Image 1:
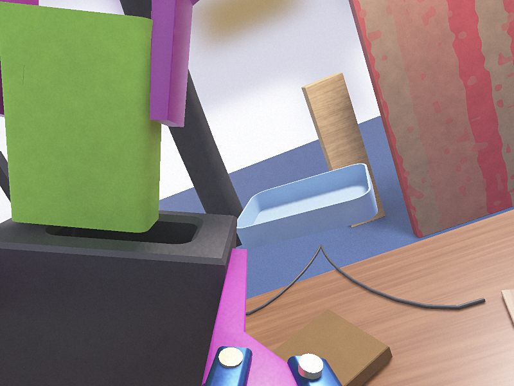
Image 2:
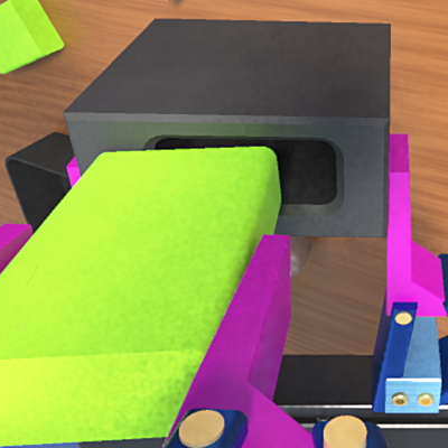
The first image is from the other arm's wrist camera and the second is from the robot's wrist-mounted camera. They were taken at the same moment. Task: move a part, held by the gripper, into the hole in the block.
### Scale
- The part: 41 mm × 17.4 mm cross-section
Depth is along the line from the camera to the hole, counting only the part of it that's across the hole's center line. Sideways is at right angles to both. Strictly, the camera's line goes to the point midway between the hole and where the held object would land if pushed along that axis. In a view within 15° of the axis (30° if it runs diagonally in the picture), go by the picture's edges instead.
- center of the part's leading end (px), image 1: x=90, y=218
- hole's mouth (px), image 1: x=129, y=224
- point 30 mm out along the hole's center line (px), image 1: x=124, y=131
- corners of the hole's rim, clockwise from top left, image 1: x=47, y=231, x=80, y=210, x=199, y=218, x=187, y=242
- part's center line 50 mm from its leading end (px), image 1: x=87, y=53
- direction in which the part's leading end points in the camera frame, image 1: [-0.10, 0.97, 0.23]
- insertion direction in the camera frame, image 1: [-0.06, 0.95, 0.30]
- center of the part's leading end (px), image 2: x=190, y=182
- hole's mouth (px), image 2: x=245, y=177
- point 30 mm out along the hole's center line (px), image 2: x=212, y=267
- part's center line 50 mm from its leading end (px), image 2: x=106, y=348
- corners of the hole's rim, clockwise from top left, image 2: x=148, y=142, x=334, y=145, x=336, y=210, x=162, y=207
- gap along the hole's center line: 1.4 mm
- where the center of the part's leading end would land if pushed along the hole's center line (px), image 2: x=192, y=178
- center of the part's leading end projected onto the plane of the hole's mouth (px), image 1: x=90, y=222
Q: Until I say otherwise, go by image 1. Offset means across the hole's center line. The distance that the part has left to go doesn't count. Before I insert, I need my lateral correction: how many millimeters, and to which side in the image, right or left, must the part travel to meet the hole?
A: 11.5 mm, right
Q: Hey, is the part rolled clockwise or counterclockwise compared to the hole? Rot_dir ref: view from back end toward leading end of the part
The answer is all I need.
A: counterclockwise
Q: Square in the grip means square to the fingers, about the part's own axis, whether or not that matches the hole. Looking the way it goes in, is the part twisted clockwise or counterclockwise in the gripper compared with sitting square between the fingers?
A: It's twisted counterclockwise in the gripper.
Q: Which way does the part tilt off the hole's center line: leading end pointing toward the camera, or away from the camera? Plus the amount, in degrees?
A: toward, 3°
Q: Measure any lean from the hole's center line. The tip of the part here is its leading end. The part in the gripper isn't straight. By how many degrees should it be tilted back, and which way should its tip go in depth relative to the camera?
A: 3°, tip away from the camera
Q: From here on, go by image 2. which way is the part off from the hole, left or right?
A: left
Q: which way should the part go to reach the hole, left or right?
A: right
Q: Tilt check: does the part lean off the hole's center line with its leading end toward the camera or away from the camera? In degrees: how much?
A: away, 4°
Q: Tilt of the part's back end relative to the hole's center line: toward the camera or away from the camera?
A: toward
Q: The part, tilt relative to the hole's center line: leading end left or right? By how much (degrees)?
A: 0°
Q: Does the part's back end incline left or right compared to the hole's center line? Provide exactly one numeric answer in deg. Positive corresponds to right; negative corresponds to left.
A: 0
